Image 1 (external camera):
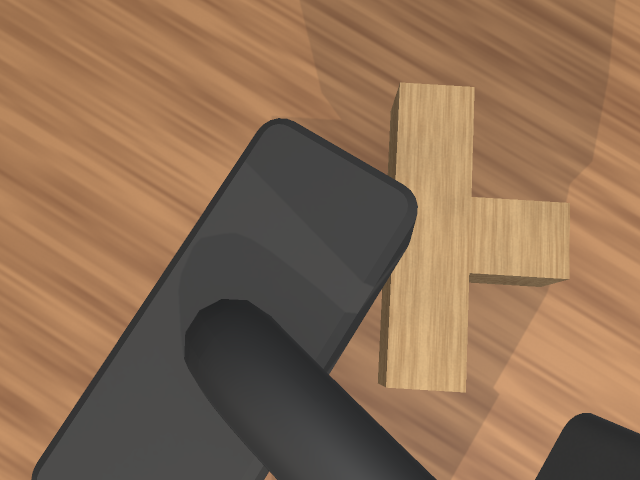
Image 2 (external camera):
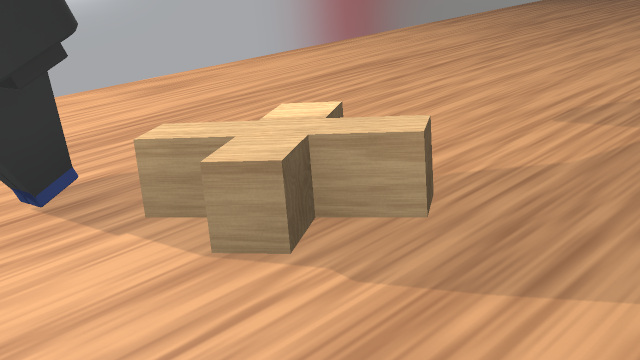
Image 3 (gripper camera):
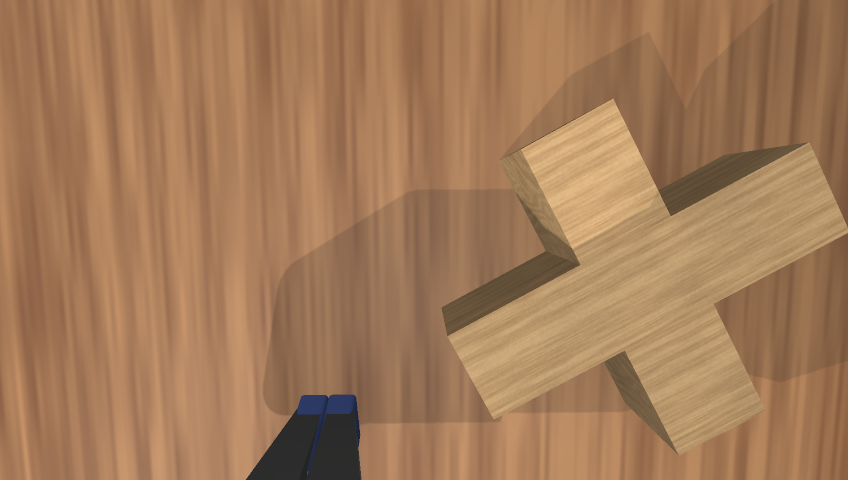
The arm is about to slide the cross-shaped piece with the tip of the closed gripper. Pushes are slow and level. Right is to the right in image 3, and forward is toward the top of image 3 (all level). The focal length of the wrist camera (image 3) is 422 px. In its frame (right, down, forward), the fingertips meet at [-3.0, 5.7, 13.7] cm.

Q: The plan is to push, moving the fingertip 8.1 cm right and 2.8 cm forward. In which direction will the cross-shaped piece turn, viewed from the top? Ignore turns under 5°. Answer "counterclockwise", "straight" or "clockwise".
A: counterclockwise
